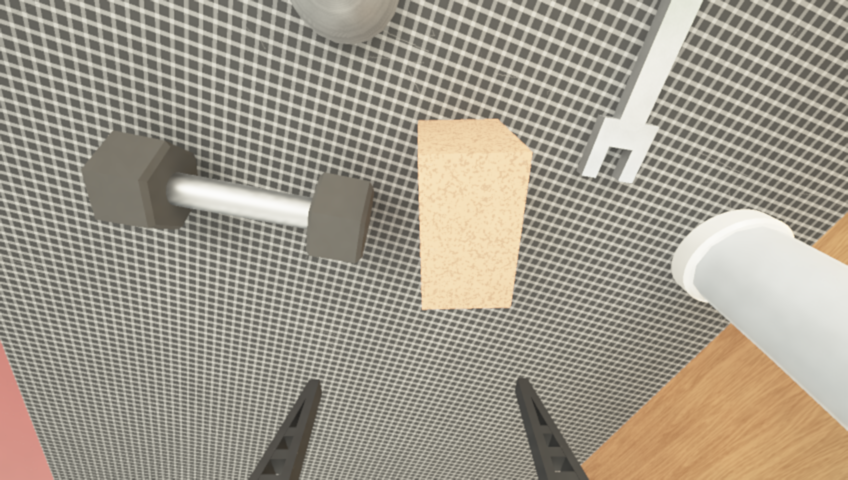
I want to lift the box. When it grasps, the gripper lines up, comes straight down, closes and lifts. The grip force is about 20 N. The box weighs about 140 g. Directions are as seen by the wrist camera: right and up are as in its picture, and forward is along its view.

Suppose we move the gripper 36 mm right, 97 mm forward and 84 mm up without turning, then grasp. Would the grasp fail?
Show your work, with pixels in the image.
Open fingertips: [415, 203] and [529, 203]
Their height above the table: 48 mm
Way in: clear.
The fingers overlap it by 42 mm from their tips.
Width at the pads: 59 mm
Once gripped, the pads press on it head-on.
Weight: about 140 g
Center of mass: [461, 209], 6 mm horizontally from the middle of where it's gripped
The pads can hold that.
Answer: No.
